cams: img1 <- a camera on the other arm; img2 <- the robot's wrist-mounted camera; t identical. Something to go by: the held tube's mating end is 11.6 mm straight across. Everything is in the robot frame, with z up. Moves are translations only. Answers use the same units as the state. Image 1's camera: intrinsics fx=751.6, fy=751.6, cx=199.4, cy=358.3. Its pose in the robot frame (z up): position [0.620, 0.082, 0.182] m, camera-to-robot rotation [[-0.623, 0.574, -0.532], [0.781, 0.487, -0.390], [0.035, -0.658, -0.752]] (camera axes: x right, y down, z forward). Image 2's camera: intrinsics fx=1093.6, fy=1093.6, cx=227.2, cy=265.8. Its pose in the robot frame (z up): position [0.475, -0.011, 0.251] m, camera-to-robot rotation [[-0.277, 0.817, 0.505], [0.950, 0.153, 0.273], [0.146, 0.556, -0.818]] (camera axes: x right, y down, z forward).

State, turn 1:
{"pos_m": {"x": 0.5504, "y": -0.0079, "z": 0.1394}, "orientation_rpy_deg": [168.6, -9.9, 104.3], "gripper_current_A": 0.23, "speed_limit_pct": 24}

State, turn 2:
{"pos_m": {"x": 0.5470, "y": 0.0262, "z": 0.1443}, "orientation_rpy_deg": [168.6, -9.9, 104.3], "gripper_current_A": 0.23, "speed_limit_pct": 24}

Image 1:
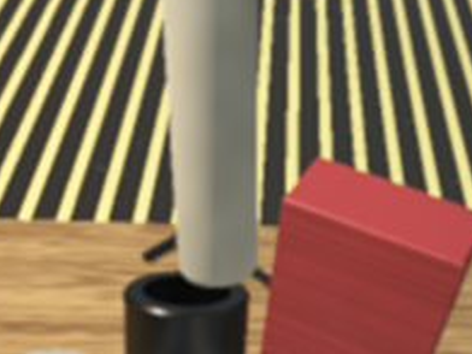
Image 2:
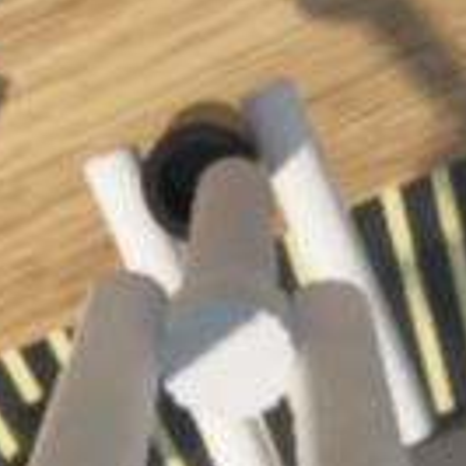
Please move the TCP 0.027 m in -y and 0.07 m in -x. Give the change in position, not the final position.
{"x": -0.0700, "y": -0.0270, "z": 0.0000}

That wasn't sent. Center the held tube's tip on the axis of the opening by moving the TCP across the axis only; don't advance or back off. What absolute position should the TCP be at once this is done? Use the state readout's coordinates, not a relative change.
{"x": 0.5480, "y": 0.0212, "z": 0.1433}

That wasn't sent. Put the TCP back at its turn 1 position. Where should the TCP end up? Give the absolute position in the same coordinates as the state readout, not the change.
{"x": 0.5504, "y": -0.0079, "z": 0.1394}
